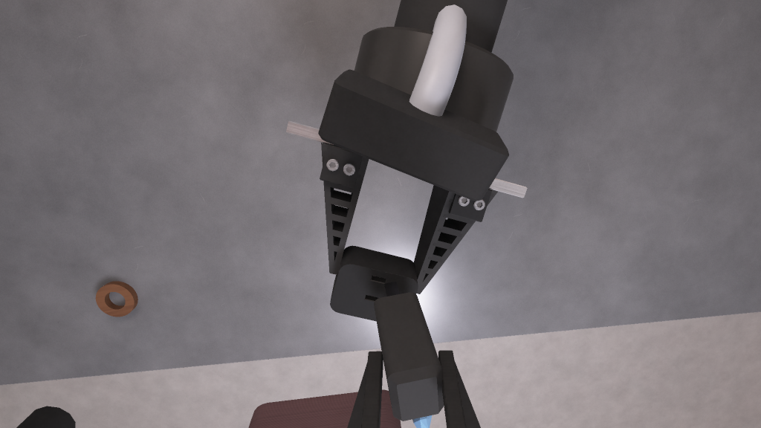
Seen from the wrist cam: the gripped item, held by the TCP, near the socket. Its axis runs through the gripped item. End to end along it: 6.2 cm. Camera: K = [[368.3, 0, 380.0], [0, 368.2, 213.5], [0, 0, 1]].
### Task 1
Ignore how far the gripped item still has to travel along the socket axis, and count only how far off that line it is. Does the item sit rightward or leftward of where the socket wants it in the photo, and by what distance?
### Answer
Rightward, 8.4 mm

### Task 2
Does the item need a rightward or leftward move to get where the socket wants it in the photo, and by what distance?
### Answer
Leftward, 8.4 mm

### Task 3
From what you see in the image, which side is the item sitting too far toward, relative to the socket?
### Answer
The right

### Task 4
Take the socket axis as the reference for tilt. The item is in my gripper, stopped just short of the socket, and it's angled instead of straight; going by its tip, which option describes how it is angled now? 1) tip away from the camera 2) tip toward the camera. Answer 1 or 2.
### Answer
2

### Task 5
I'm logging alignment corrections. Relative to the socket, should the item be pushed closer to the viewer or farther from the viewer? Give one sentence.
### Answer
It should be pushed closer to the viewer.

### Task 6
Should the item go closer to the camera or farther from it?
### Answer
Closer

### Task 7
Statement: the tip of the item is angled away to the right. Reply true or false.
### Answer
false

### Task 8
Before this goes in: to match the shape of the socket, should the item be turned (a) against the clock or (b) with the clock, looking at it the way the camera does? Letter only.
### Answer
b

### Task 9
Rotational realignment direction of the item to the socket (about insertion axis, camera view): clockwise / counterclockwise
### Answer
clockwise

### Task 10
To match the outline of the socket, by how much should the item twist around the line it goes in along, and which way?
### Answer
Clockwise, 23°.
